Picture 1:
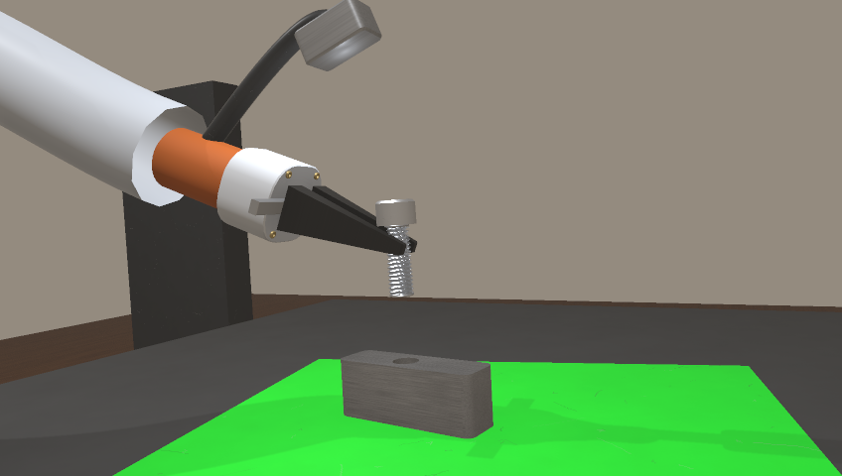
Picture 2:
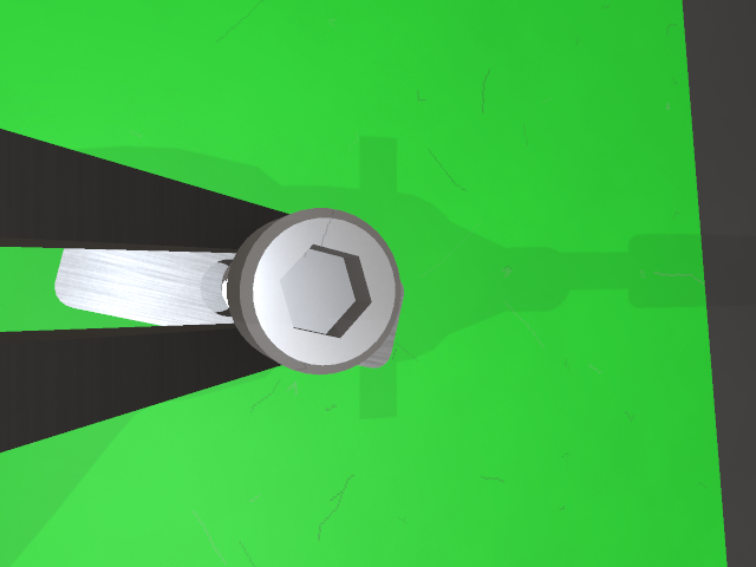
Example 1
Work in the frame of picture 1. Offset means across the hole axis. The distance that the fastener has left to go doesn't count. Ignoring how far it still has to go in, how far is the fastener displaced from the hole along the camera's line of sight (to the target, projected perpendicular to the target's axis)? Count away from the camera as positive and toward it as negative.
+0.8 mm
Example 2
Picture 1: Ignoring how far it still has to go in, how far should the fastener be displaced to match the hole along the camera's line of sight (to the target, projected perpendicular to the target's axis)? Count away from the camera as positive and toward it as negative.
-0.8 mm
